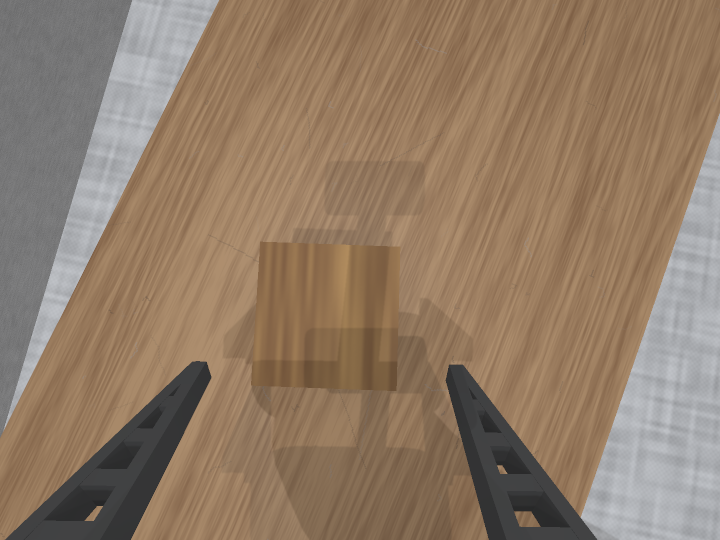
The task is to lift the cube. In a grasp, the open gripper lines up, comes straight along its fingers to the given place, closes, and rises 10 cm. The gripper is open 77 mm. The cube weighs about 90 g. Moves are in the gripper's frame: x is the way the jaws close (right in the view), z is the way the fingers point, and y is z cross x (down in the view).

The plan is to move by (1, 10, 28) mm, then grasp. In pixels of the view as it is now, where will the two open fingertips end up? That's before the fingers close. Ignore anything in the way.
(244, 333) and (430, 336)

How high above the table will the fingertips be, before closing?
39 mm

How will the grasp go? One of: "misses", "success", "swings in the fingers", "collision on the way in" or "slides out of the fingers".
success

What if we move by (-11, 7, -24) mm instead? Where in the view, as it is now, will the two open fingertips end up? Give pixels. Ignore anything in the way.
(135, 457) and (421, 461)

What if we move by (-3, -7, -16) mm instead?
(165, 396) and (453, 400)

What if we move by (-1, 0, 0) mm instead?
(205, 369) and (443, 372)

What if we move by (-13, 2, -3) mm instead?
(164, 379) and (406, 382)

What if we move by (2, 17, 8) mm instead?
(235, 386) and (442, 388)

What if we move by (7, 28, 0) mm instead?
(246, 423) and (455, 426)

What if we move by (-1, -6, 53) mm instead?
(251, 270) and (419, 272)
